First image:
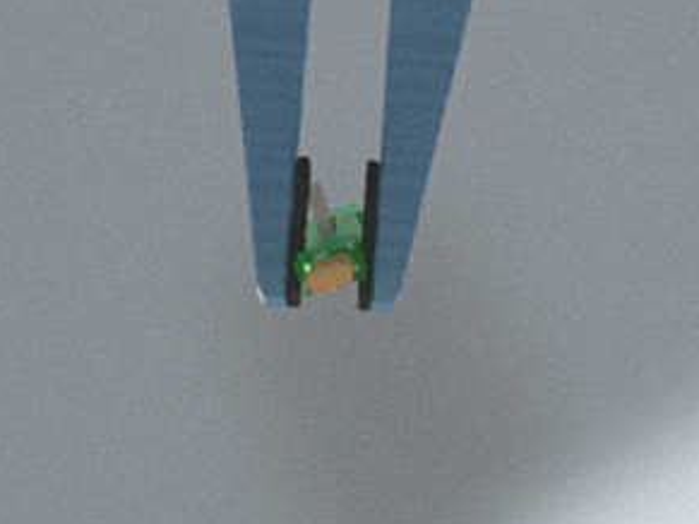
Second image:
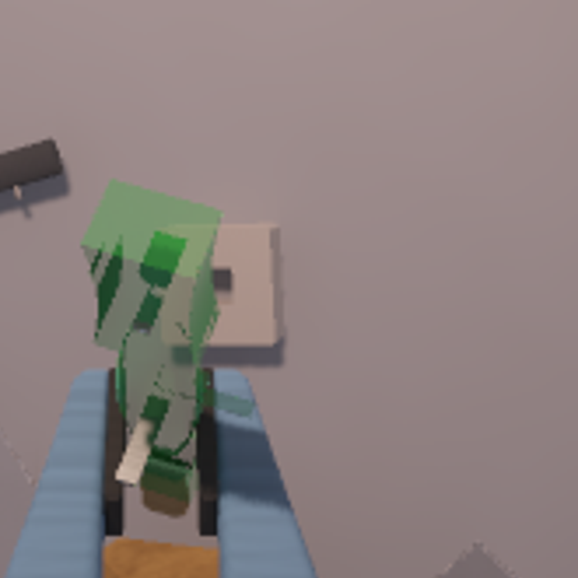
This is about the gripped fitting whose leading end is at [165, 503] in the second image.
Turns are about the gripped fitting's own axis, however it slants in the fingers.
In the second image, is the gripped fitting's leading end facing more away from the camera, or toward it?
away
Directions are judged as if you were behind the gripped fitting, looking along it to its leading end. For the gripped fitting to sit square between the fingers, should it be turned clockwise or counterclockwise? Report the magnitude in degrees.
19.7° counterclockwise
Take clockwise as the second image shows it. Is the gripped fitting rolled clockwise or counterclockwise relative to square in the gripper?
clockwise
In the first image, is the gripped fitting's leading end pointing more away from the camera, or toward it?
toward
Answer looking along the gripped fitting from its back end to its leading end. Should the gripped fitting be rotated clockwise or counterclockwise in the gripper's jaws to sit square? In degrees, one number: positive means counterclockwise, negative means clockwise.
+19.7
